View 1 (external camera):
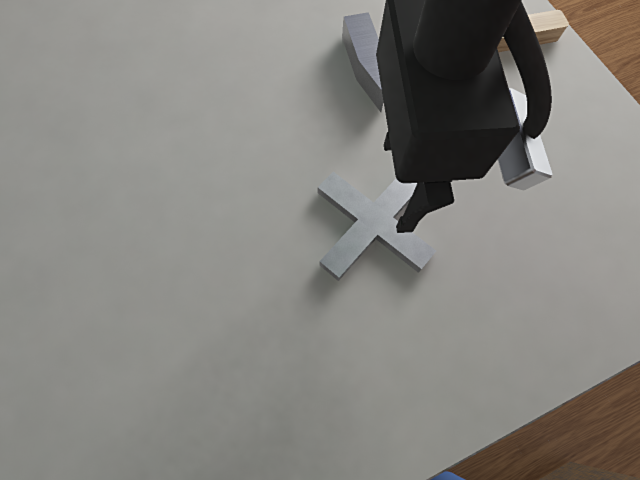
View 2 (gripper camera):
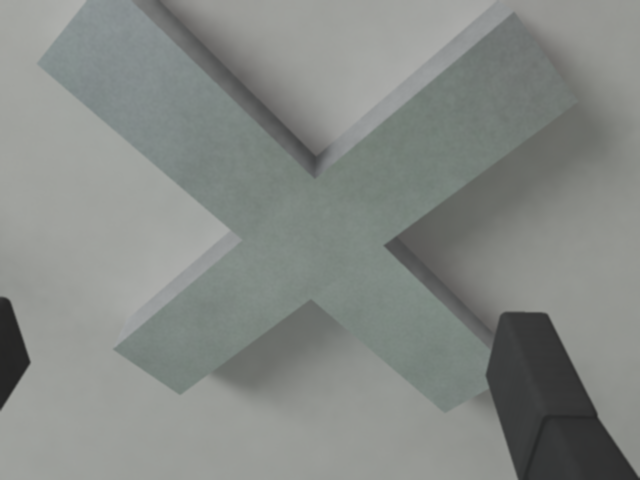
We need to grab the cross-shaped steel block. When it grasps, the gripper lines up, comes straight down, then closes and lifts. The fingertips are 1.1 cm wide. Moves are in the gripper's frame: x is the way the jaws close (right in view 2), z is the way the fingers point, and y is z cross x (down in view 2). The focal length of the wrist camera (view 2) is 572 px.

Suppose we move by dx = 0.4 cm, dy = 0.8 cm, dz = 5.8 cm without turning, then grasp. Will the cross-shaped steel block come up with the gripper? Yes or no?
Yes

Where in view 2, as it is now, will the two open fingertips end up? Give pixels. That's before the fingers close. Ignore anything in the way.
[150, 206] and [447, 214]
